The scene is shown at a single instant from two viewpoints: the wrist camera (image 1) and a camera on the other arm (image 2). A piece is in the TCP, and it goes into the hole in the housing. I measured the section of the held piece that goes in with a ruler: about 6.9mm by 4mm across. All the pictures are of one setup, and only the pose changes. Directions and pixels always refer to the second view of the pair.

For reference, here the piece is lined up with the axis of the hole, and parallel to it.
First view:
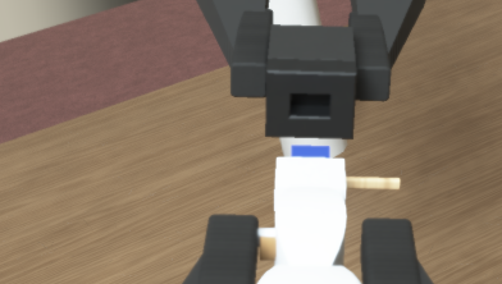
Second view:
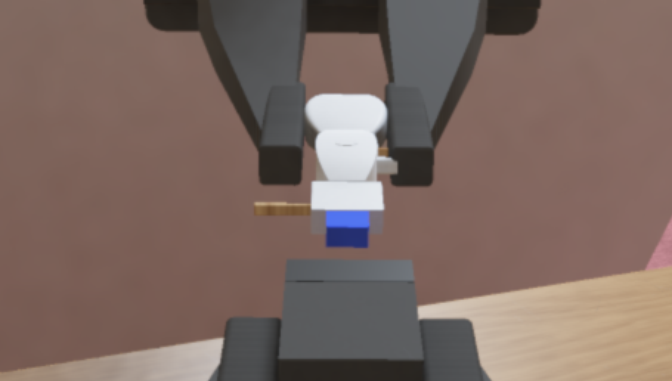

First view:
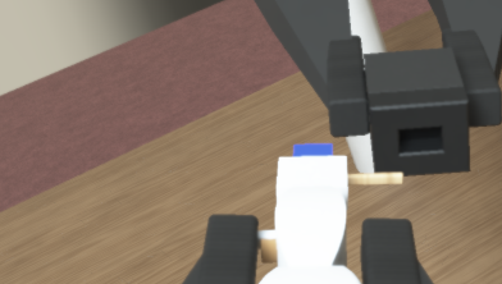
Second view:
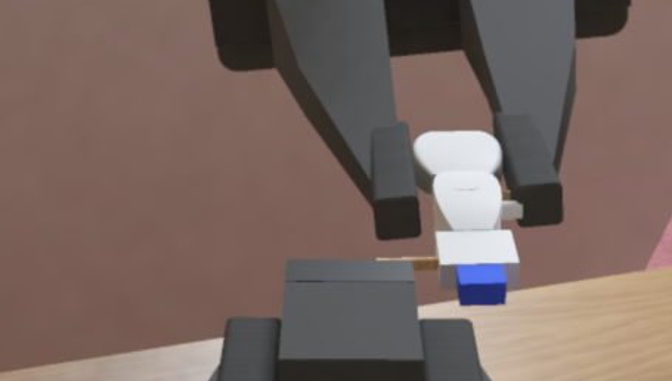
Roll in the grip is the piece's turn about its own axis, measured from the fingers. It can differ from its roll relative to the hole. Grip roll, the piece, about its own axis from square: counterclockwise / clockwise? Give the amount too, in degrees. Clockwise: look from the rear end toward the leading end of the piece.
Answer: 4 degrees counterclockwise
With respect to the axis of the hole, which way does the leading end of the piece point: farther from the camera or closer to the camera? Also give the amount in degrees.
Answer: 1 degree closer
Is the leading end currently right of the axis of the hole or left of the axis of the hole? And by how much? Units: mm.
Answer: 19.8 mm right
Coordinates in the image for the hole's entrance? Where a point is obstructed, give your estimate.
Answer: (348, 303)
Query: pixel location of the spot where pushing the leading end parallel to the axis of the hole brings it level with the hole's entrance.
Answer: (484, 302)

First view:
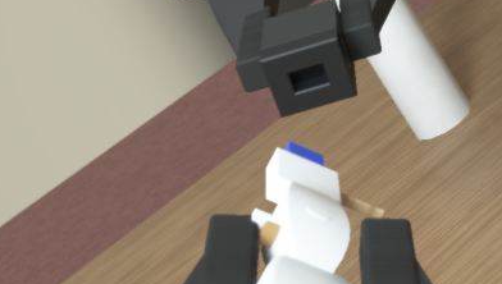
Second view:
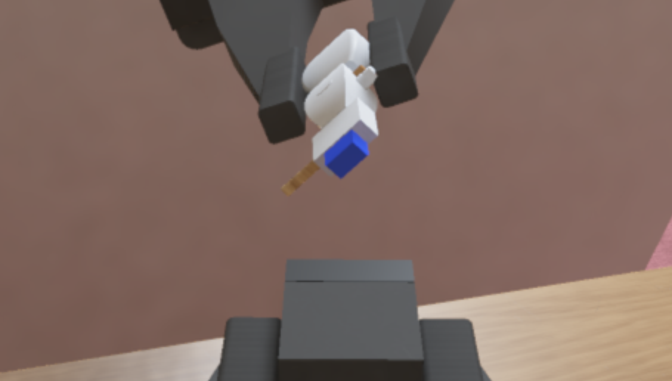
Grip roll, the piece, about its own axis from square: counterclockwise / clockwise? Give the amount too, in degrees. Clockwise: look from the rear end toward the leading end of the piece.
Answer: 25 degrees clockwise
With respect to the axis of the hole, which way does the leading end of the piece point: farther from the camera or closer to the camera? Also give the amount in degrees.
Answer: 0 degrees
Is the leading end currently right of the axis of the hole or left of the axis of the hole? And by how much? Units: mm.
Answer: 0.2 mm right
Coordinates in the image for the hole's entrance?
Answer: (348, 303)
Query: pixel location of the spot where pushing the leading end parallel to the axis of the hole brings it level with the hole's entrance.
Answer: (349, 280)

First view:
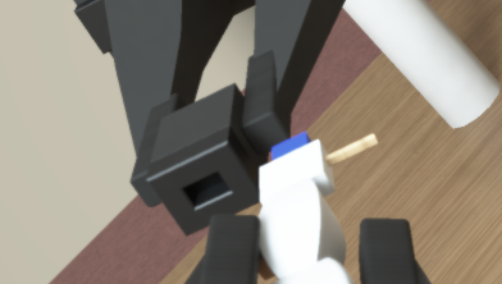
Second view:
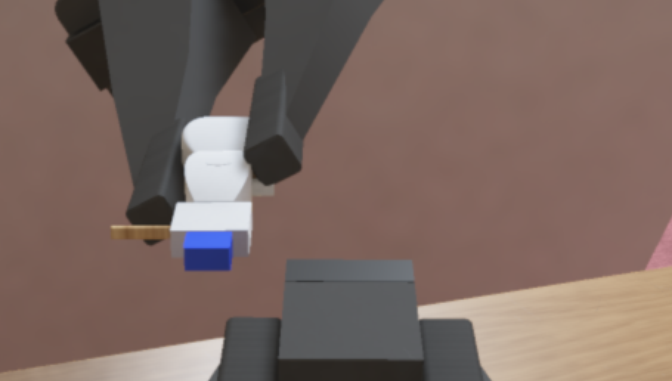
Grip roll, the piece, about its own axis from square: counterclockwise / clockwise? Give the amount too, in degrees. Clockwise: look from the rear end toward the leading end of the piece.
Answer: 30 degrees counterclockwise
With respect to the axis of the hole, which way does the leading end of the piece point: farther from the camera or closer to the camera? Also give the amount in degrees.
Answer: 3 degrees closer
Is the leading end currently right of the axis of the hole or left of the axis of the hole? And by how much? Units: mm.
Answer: 21.4 mm left
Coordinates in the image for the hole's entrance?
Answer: (348, 303)
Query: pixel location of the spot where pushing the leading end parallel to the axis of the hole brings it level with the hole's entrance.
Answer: (202, 280)
